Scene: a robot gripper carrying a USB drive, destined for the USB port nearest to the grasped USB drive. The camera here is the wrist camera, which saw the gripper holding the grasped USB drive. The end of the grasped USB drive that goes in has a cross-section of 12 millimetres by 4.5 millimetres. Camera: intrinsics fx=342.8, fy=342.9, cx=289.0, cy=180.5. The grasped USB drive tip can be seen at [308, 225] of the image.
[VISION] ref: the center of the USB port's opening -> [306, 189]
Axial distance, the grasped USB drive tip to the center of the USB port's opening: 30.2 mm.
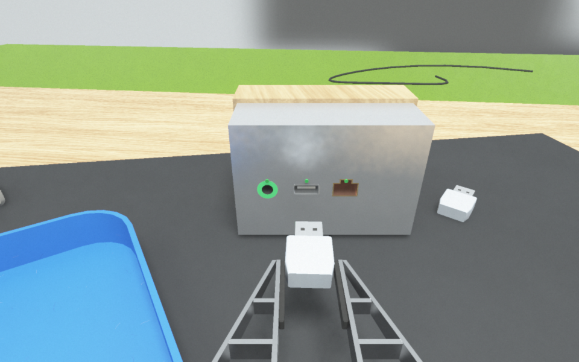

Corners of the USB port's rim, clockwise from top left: [294, 185], [318, 185], [318, 193], [294, 193]
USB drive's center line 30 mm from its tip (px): [309, 275]
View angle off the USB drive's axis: 39°
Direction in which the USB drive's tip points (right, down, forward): [0.04, -0.52, 0.85]
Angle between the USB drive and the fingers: 2°
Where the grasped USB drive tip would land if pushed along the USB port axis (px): [305, 189]
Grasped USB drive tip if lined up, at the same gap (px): [309, 225]
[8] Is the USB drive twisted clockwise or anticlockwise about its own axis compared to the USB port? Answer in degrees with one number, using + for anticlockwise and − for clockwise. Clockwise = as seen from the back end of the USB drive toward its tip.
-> 0
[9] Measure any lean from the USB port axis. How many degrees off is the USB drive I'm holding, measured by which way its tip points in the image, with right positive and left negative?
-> 2°
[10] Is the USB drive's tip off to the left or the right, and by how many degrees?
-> The right, 2°
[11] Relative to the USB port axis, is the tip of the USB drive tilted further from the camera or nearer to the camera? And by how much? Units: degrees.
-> Nearer, 1°
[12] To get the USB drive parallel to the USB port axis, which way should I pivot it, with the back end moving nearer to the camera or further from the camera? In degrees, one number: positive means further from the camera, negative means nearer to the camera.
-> -1
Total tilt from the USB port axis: 2°
